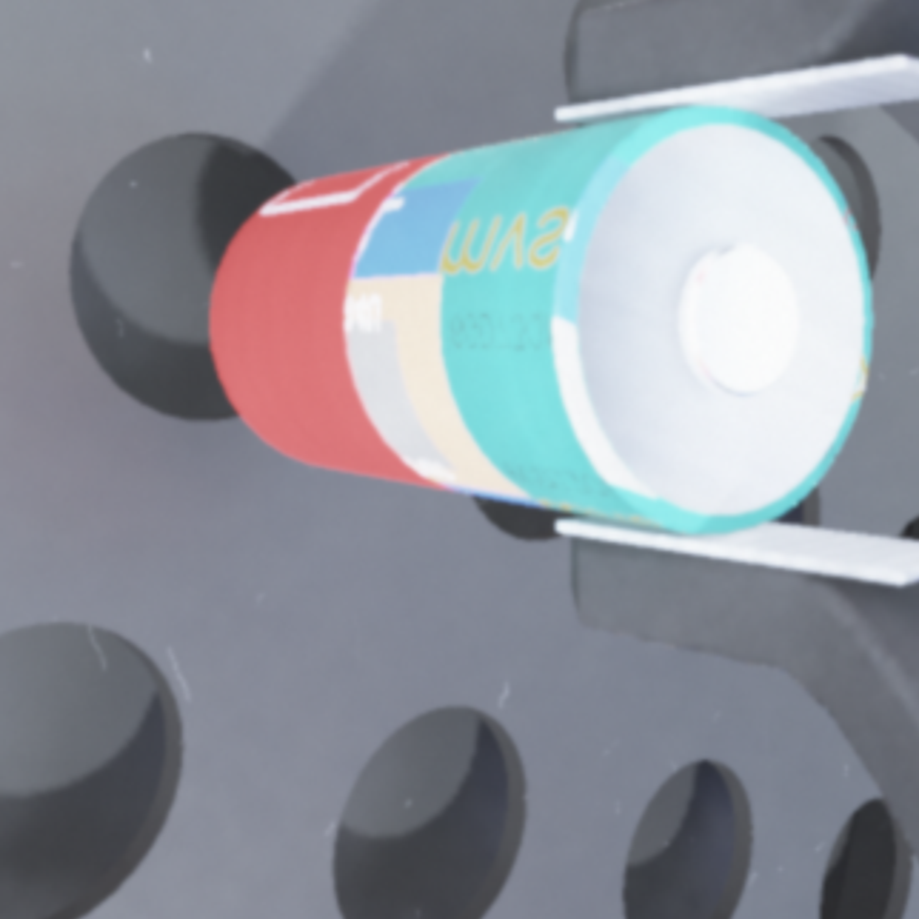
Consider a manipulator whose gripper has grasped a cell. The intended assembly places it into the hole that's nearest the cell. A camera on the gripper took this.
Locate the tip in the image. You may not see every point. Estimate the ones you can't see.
(350, 322)

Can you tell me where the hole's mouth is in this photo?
(211, 277)

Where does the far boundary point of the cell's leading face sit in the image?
(473, 318)

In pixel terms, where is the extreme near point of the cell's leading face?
(209, 327)

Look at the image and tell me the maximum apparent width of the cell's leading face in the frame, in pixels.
289 px

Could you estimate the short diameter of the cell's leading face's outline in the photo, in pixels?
262 px

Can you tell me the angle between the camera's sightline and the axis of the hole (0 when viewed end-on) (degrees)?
30 degrees

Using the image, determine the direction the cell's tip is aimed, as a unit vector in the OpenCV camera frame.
[-0.62, -0.01, 0.78]

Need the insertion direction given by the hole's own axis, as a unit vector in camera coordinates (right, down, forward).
[-0.73, -0.01, 0.68]

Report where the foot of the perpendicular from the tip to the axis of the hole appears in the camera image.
(285, 274)

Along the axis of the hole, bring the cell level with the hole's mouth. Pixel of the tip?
(274, 322)

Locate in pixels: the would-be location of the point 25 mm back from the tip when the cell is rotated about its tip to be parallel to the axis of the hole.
(542, 323)

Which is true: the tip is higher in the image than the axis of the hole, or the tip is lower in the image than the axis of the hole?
Lower

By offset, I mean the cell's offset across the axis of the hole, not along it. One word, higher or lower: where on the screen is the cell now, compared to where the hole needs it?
lower

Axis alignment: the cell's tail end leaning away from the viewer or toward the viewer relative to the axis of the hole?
Toward

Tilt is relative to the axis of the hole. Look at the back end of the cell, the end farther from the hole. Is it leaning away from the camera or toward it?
Toward it

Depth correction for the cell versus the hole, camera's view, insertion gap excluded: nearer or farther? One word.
nearer
